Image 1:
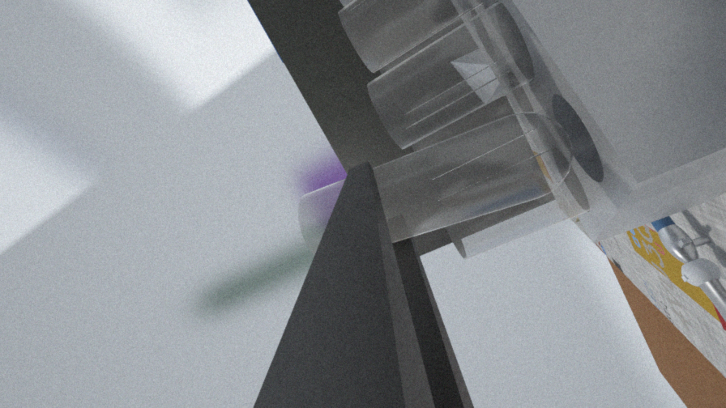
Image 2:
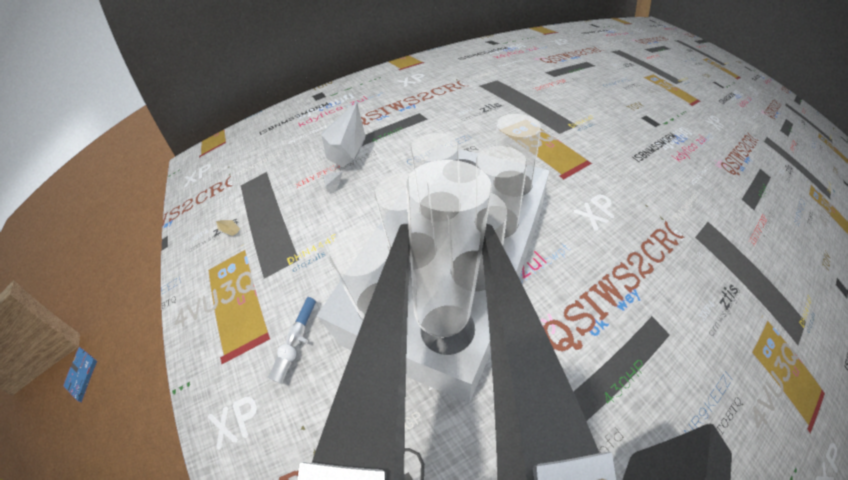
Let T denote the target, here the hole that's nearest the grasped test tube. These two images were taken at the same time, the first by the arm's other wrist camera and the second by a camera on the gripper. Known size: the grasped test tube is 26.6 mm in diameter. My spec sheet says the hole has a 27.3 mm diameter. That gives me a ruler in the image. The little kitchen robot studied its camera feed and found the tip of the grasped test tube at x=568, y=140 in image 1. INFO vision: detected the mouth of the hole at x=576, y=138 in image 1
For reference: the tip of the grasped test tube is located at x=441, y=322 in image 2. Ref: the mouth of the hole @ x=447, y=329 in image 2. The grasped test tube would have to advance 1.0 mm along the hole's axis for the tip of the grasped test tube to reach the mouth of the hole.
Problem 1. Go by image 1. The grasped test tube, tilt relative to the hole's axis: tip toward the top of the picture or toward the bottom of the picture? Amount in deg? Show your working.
Tip at x=568, y=140
50 mm back along its center line: x=408, y=196
If it were straight, that would be at x=414, y=212
The difference has a component of 17.1 px toward the top of the picture
At about 2.97 px/mm, that's 17.1 / 2.97 = 5.8 mm
Its rear end leans asin(5.8 / 50) = 7° that way, so its tip points toward the bottom of the picture
=> Down, 7°
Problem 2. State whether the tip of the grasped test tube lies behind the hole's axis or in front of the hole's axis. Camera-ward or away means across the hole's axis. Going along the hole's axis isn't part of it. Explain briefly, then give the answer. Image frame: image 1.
Image 1: tip at x=568, y=140, hole at x=576, y=138
Image 2: tip at x=441, y=322, hole at x=447, y=329
Let g be the gap along the axis, d the offset away from image 1's camera, and s the offset downward in image 1
s ≈ -0.3 mm
In image 1 it looks 1.9 mm out along the axis: 0.98 g + 0.21 d = 1.9
In image 2 it looks -2.8 mm across the axis (right is positive): -0.67 d - 0.74 s = -2.8
Solving: g = 1.0 mm, d = 4.5 mm
=> Behind
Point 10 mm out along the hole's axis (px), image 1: x=539, y=155
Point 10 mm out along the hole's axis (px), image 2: x=446, y=320
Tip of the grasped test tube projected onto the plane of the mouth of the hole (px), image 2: x=441, y=323
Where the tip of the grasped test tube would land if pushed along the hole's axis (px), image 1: x=572, y=139
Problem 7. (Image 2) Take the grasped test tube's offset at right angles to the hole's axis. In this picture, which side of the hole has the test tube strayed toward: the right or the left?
It has strayed toward the left.
